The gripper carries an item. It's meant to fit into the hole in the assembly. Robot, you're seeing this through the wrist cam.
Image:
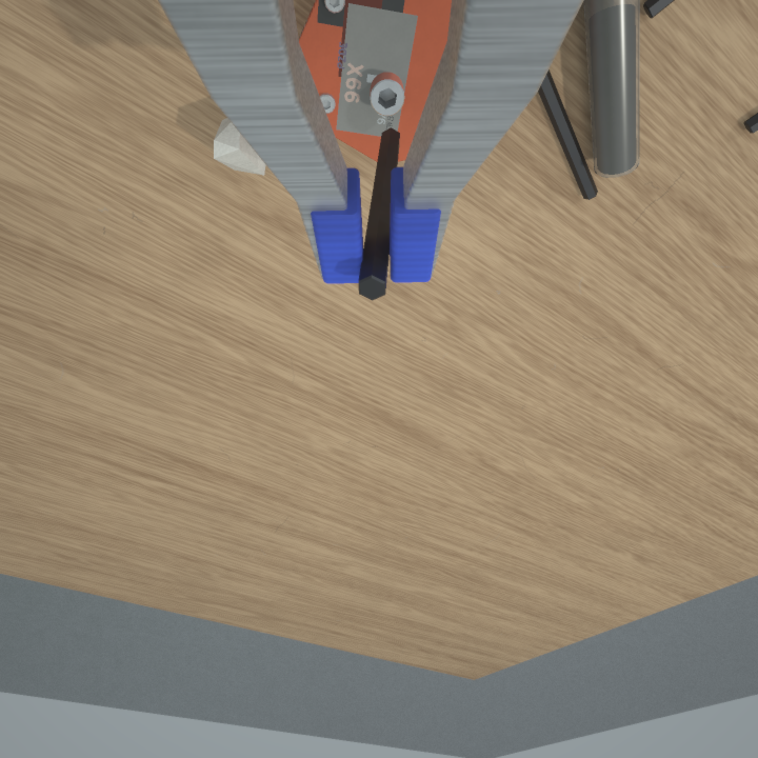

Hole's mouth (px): (387, 98)
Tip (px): (390, 137)
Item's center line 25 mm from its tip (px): (386, 171)
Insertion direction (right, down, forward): [-0.01, -0.71, 0.71]
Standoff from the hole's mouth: 35.9 mm
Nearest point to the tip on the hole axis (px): (390, 138)
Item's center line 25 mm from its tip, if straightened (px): (393, 172)
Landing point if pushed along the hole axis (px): (388, 97)
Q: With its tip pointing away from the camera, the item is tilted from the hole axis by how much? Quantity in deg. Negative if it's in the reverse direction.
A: 1
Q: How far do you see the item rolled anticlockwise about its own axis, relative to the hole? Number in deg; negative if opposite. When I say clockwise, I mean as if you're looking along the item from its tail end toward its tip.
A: 9
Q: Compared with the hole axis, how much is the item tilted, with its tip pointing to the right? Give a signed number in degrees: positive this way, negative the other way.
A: 4
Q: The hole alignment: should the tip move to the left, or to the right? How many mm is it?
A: 0.3 mm left
